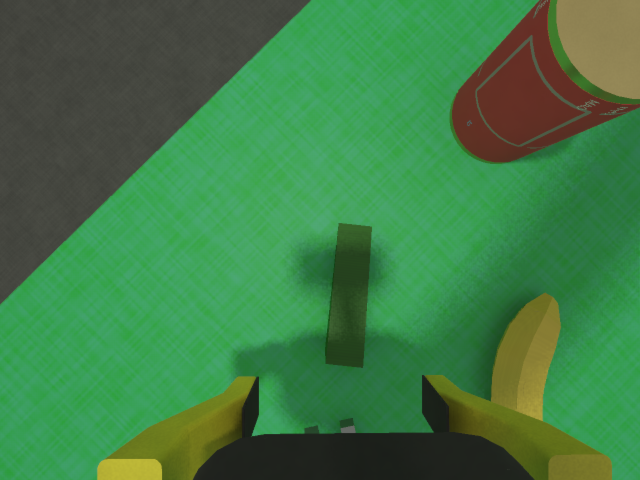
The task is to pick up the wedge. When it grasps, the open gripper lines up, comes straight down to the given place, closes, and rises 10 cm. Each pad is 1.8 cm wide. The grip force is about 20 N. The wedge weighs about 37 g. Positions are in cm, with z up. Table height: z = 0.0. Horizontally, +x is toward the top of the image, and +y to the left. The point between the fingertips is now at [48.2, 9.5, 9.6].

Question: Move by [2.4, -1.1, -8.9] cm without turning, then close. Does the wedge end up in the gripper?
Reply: Yes.

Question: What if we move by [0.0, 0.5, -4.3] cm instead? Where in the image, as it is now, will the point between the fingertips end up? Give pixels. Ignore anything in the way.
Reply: [327, 360]
